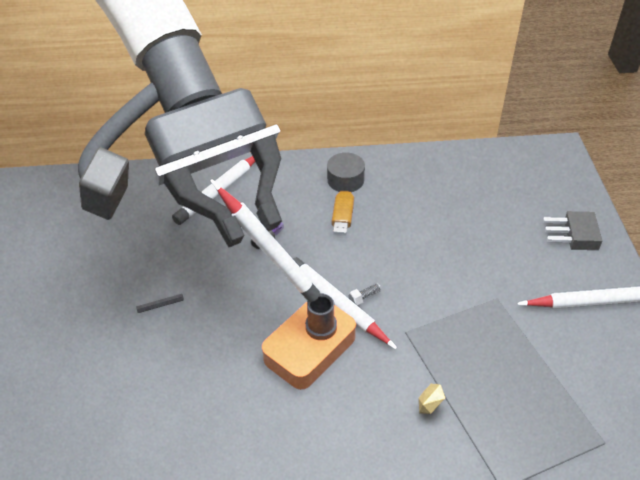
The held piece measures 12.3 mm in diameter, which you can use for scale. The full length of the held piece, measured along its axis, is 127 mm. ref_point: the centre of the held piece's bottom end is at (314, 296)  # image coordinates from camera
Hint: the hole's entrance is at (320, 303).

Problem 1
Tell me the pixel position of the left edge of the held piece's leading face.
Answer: (308, 299)
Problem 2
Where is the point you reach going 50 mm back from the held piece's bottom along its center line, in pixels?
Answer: (276, 254)
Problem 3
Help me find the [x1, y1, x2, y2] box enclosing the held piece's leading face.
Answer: [309, 291, 319, 301]
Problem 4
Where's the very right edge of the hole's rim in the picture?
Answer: (331, 303)
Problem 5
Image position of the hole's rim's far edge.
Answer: (320, 295)
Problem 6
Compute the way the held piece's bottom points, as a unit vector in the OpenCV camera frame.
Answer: [0.56, 0.67, 0.48]
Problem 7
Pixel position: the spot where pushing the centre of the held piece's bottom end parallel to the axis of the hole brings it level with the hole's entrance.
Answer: (314, 299)
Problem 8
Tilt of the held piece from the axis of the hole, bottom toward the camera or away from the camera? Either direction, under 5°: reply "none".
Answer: toward
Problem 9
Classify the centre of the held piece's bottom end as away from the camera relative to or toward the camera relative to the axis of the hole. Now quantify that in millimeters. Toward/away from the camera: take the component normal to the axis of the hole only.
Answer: away, 4.5 mm
